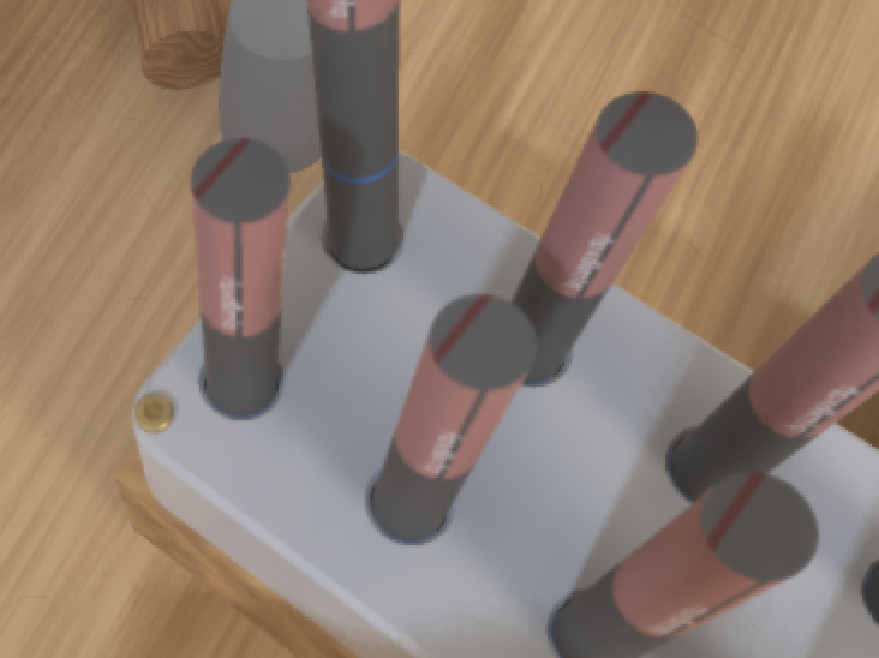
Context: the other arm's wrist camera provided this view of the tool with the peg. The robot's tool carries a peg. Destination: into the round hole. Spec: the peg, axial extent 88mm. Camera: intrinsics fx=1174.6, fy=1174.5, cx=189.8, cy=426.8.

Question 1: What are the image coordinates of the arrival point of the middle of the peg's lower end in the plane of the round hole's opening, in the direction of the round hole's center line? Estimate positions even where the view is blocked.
(362, 244)
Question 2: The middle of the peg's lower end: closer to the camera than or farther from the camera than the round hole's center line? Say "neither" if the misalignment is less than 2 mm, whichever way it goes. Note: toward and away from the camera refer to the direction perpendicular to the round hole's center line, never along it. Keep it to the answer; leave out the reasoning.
neither
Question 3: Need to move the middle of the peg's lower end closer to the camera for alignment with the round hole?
No
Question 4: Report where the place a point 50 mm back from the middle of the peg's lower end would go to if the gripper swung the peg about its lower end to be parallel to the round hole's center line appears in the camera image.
(400, 48)
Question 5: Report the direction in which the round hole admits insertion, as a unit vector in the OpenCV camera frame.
[0.04, 0.35, 0.94]
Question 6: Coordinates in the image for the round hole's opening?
(362, 237)
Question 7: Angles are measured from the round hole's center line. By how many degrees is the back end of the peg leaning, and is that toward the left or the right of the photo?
7°, toward the left.
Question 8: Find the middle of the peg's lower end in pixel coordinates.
(363, 239)
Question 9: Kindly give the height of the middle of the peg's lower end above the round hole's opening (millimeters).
1.9 mm
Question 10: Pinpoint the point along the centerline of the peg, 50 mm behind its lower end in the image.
(354, 33)
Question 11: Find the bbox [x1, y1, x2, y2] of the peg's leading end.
[329, 210, 398, 268]
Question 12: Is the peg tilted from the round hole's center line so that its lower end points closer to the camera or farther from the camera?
Closer
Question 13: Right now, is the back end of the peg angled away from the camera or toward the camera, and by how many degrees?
Away from the camera, 2 degrees
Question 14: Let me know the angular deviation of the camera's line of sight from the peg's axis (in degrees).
33°
